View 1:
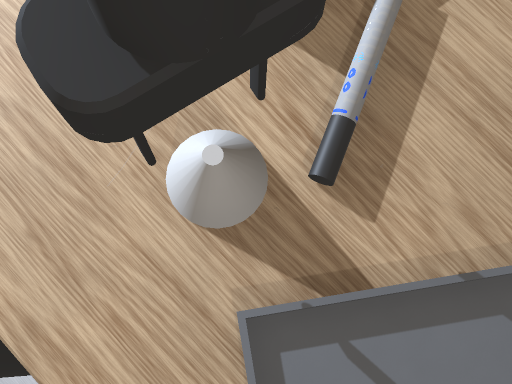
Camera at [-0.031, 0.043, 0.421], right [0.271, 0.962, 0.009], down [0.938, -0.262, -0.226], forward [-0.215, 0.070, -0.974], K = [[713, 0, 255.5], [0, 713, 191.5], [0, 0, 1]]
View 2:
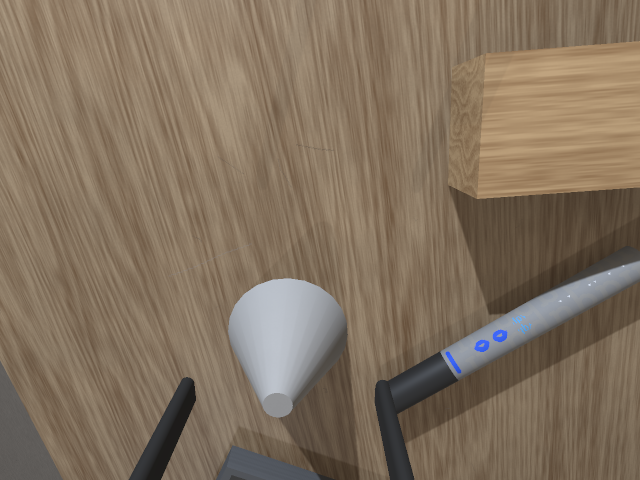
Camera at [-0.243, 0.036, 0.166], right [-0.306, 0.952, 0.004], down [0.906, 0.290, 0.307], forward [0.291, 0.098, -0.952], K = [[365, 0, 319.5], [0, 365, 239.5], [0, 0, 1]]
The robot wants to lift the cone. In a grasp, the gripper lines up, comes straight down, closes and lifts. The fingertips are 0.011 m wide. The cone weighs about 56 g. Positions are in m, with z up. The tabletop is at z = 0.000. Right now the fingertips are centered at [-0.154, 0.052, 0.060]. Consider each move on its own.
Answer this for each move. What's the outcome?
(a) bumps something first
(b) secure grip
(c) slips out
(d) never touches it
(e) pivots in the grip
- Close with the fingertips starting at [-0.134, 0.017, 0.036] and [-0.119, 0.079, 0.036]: c
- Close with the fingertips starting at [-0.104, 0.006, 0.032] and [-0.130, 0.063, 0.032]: a
